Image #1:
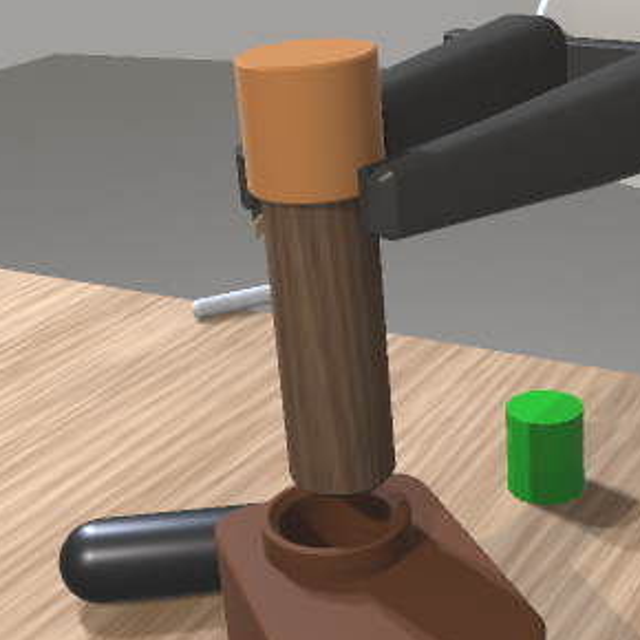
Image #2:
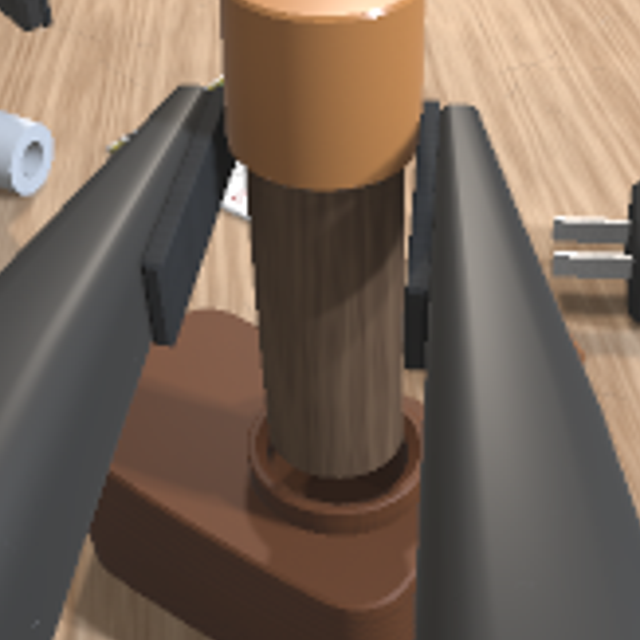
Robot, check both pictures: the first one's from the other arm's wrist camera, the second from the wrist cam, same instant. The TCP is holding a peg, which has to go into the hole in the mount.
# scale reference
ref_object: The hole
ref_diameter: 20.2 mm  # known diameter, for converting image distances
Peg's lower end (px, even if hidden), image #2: (336, 436)
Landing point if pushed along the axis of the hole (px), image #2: (337, 459)
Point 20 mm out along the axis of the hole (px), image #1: (326, 407)
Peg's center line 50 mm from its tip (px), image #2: (324, 155)
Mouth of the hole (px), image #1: (335, 511)
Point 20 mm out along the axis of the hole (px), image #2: (332, 353)
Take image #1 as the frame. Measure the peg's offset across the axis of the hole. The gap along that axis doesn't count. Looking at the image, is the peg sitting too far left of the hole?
No
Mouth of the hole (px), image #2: (337, 444)
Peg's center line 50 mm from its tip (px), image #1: (318, 199)
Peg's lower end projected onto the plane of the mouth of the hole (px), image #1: (345, 503)
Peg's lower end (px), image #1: (343, 475)
